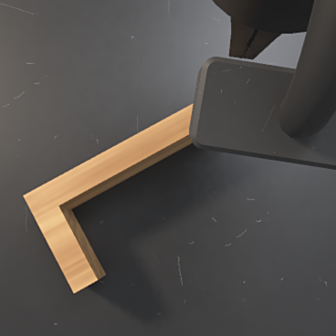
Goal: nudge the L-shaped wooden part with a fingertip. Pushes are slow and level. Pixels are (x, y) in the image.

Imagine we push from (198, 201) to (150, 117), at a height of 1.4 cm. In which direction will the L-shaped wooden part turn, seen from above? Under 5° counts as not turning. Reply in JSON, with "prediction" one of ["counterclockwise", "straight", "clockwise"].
{"prediction": "counterclockwise"}

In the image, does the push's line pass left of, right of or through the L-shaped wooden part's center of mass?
Right of it

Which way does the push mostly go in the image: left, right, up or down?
up
